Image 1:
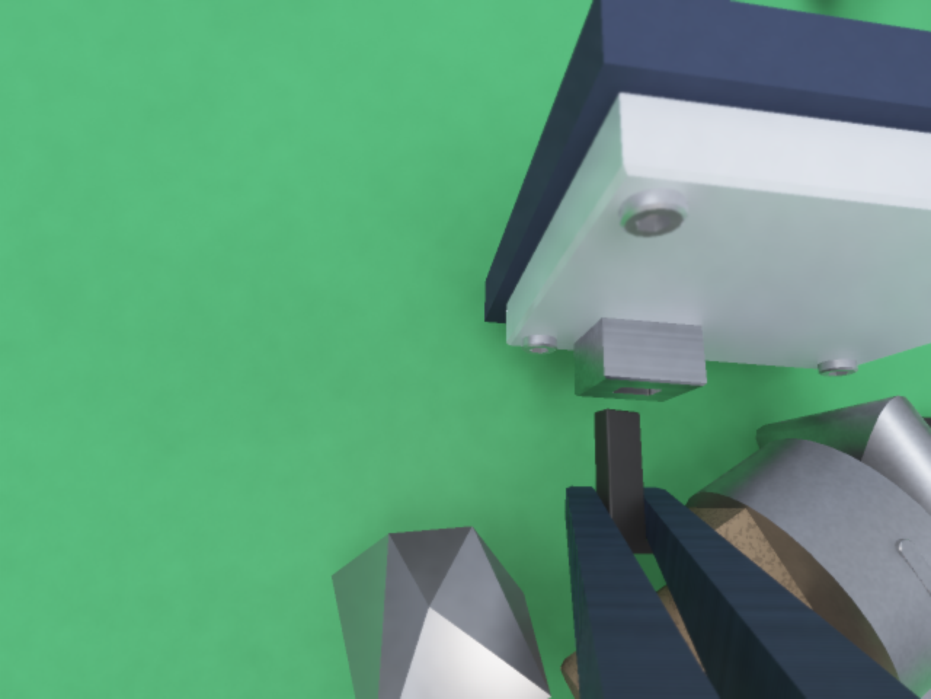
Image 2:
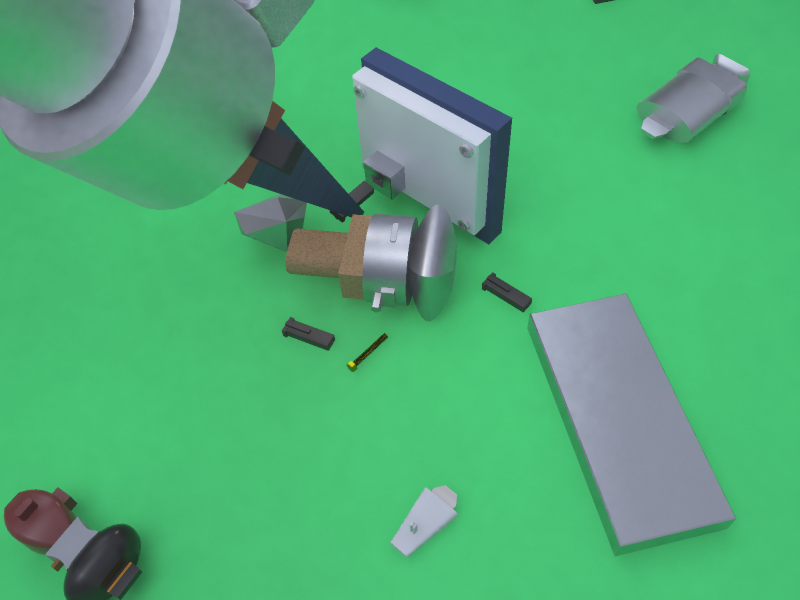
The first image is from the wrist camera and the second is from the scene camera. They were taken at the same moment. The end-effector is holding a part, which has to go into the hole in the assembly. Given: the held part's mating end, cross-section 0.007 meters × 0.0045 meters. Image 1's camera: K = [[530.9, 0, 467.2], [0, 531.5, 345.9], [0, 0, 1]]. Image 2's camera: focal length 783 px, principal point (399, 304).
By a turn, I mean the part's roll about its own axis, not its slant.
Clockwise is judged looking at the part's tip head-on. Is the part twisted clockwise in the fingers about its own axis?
No

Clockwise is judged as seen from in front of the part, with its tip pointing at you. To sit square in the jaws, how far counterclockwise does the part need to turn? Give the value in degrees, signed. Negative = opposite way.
-19
